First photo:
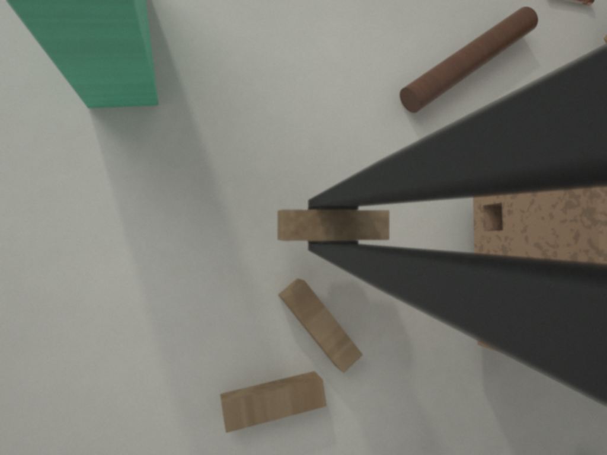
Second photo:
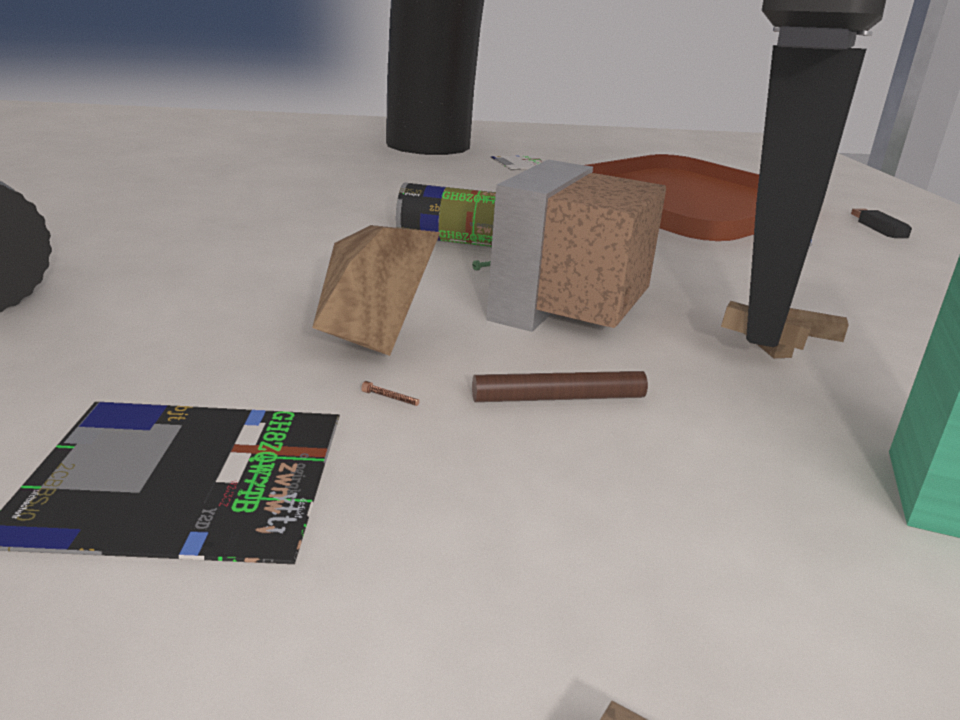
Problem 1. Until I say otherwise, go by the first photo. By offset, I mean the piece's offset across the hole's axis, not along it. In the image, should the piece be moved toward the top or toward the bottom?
Top
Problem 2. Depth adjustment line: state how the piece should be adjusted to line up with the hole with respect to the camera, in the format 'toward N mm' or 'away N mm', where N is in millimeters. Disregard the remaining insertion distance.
away 1.7 mm
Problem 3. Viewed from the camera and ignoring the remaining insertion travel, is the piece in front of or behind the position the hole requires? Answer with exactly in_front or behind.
in_front
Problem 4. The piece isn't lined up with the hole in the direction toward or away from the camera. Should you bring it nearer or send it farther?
Farther
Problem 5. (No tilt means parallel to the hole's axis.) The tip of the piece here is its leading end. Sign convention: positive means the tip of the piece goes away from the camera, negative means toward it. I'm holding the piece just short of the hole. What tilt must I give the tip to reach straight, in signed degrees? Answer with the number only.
3
